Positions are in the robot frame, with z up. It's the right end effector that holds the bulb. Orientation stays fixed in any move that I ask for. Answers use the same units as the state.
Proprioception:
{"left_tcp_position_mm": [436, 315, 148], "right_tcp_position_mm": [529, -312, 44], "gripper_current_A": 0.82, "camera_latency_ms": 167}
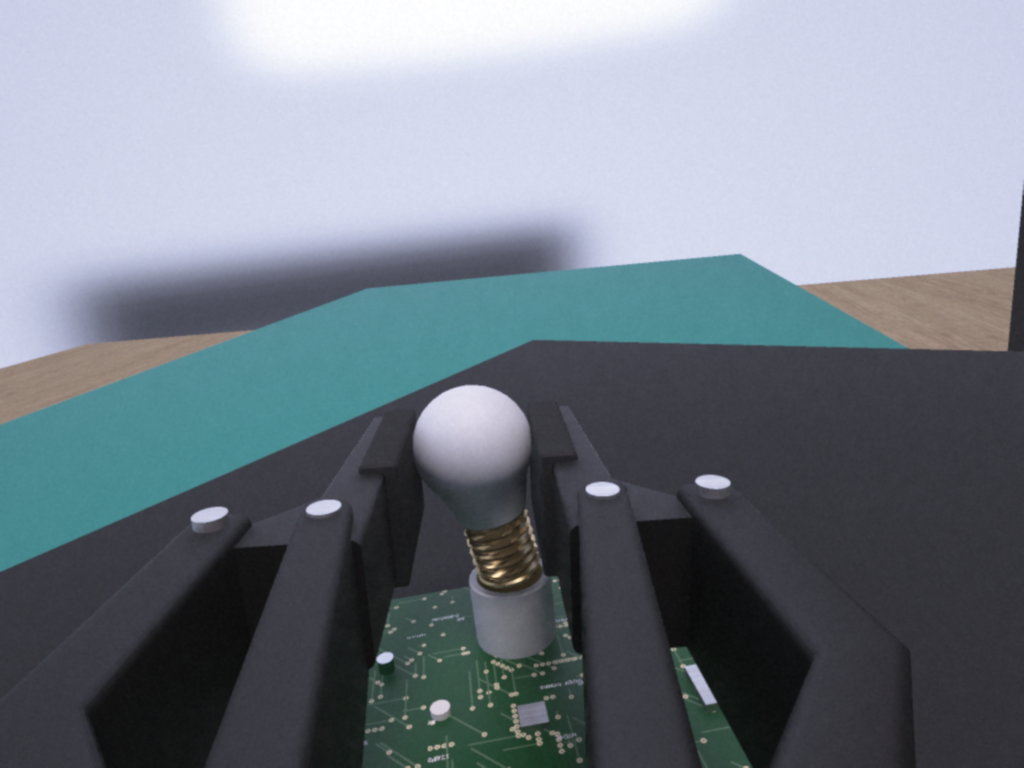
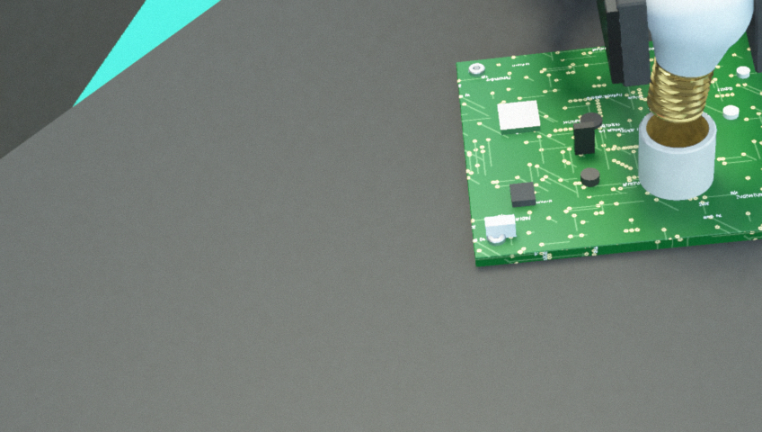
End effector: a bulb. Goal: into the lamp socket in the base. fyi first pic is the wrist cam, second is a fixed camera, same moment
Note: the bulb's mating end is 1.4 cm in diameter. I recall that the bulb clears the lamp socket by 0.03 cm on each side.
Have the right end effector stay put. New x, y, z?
[529, -312, 44]
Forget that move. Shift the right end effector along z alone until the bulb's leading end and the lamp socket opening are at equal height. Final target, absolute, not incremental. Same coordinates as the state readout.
[529, -312, 41]
